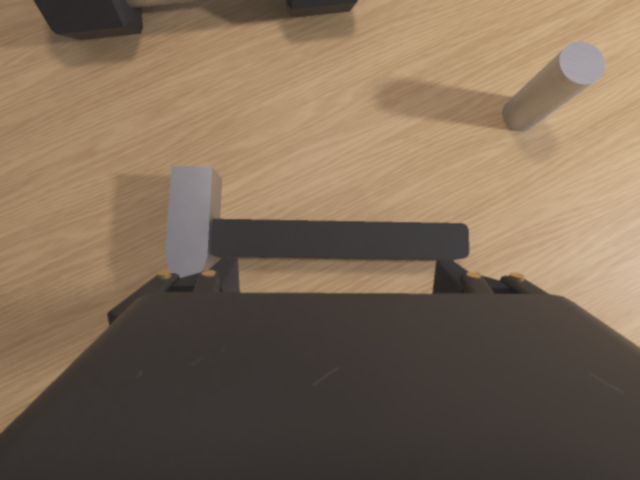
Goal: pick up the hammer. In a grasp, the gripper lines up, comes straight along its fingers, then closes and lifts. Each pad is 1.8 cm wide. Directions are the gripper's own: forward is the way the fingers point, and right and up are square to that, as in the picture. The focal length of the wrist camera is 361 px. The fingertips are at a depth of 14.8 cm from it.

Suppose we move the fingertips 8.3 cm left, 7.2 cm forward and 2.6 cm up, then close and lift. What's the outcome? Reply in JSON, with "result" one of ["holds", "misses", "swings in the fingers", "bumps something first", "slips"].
{"result": "misses"}

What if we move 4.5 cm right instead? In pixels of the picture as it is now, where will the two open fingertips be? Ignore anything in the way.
(350, 280) and (542, 281)

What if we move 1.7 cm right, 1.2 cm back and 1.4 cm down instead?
(278, 326) and (481, 326)

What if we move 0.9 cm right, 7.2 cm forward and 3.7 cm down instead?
(279, 287) and (406, 287)

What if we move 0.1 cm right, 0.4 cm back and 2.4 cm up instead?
(235, 226) and (445, 228)
